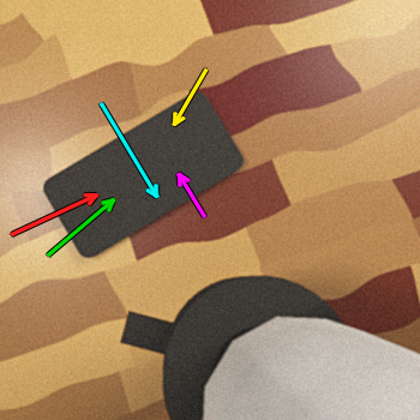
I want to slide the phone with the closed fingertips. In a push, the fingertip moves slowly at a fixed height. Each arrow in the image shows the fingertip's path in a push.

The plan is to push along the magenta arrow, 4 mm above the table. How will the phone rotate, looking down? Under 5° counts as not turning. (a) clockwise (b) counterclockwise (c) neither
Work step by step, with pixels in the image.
The push goes from [204, 216] to [179, 174].
In the image, it goes mostly up.
The center of mass is at [143, 174].
The push's line passes right of the center of mass.
Pushing up, right of the center of mass, turns it counterclockwise.
Answer: b
